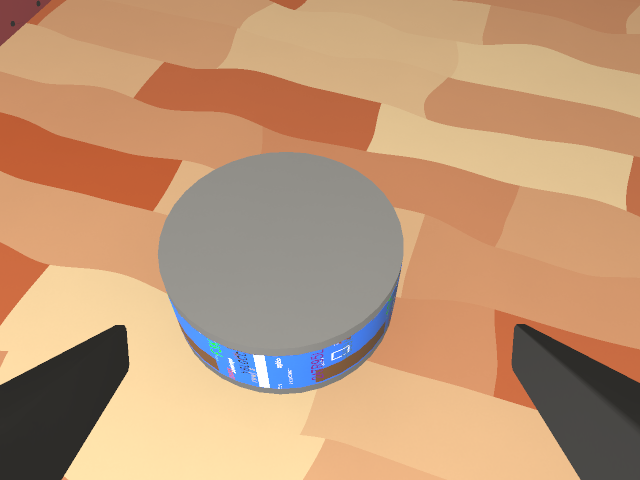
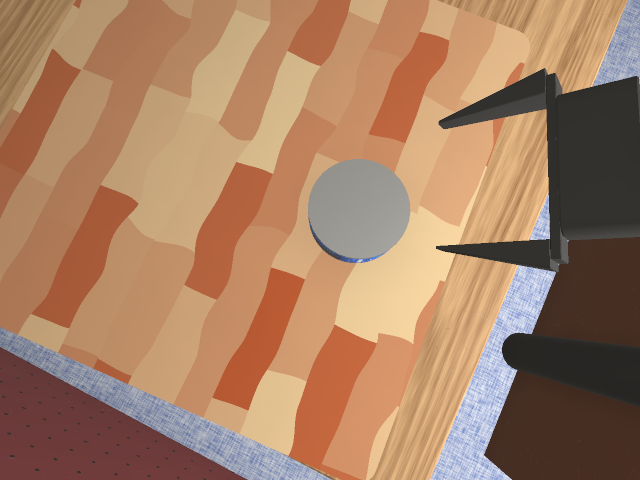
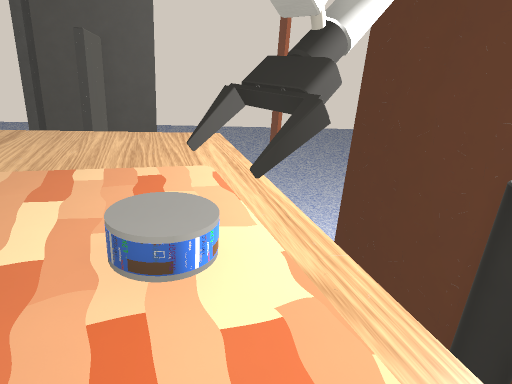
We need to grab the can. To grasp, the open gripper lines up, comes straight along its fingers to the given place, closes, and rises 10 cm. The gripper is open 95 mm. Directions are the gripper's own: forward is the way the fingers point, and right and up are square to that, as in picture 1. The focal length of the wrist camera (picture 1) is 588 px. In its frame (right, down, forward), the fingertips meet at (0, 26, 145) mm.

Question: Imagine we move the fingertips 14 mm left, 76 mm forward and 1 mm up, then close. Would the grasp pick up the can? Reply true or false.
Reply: true

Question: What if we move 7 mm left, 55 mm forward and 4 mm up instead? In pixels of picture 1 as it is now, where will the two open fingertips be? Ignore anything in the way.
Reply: (157, 271) and (439, 270)

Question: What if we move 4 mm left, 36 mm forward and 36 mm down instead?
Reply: (159, 405) and (455, 404)

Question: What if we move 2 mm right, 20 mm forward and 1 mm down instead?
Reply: (158, 323) and (497, 322)

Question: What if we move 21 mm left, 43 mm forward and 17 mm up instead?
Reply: (99, 242) and (404, 241)

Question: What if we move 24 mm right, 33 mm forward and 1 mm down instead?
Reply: (243, 306) and (558, 305)
